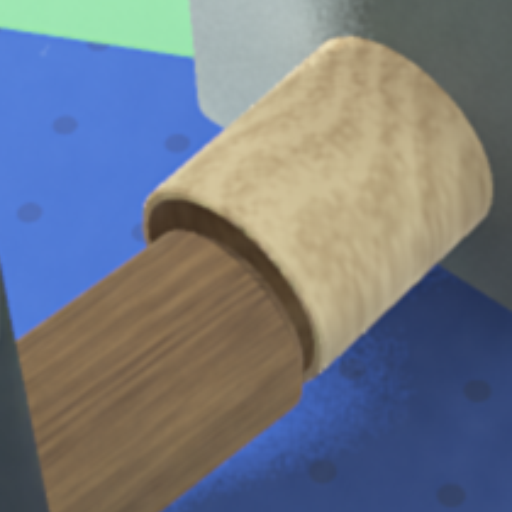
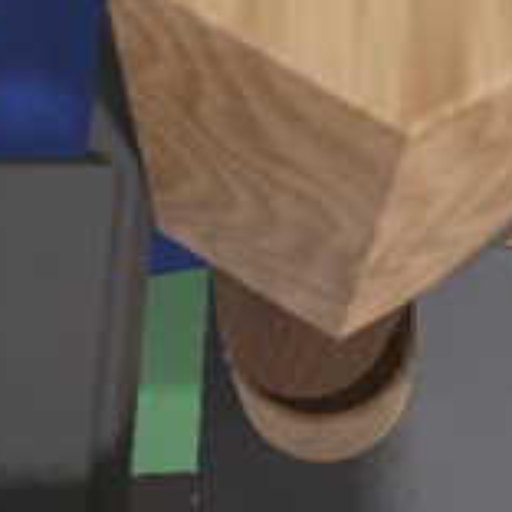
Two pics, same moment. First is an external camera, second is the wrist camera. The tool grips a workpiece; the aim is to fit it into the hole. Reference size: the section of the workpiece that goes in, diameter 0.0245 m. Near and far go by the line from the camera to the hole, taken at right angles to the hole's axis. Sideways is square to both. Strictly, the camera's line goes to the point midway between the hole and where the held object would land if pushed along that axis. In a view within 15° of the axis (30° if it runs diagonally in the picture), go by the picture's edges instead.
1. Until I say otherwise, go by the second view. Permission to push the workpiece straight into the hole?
Not yet. Swing the workpiece's tail end 4 degrees left and 3 degrees toward the top of the picture, pivoting on its tip. Move the workpiece 2 mm right and 1 mm toward the bottom of the picture. Then guide it straight in.
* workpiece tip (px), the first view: (240, 312)
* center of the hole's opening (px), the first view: (229, 288)
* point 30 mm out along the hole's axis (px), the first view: (44, 456)
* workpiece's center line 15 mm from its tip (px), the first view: (141, 386)
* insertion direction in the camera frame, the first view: [0.66, -0.59, 0.46]
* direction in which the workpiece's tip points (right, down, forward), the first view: [0.72, -0.52, 0.46]
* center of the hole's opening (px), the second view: (320, 321)
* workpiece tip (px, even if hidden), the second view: (303, 309)
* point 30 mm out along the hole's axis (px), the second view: (316, 256)
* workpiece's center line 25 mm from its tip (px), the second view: (312, 264)
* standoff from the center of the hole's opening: 1 mm
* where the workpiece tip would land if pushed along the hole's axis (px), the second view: (303, 311)
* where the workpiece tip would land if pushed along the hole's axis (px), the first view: (246, 307)
